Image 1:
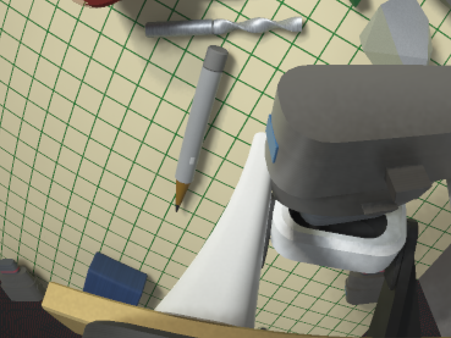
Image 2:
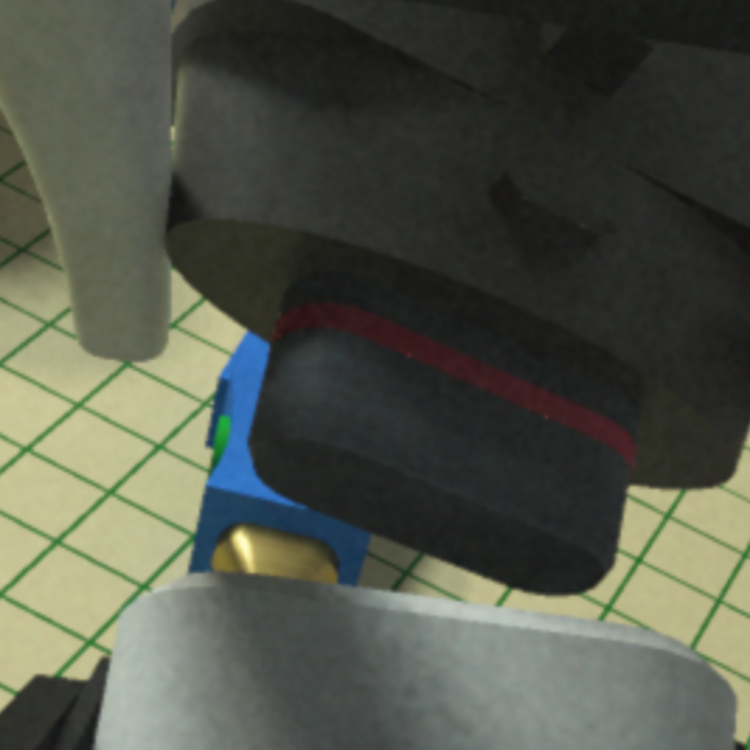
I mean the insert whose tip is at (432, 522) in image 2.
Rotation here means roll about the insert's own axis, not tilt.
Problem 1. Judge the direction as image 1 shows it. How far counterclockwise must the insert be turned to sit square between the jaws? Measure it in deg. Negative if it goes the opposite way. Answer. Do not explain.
-18

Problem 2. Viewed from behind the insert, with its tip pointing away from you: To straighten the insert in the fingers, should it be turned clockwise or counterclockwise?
Clockwise

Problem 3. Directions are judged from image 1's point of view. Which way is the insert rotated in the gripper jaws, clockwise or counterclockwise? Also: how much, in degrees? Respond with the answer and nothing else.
18° counterclockwise
